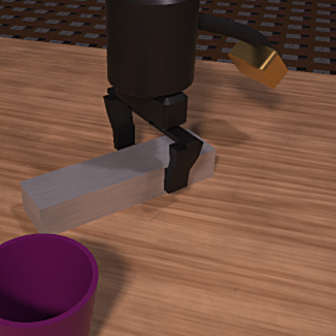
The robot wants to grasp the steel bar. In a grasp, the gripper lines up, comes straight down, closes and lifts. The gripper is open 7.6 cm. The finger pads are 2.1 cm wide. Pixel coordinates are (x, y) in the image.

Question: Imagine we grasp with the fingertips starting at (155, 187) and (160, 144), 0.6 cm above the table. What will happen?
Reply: A finger hits the steel bar on the way in.
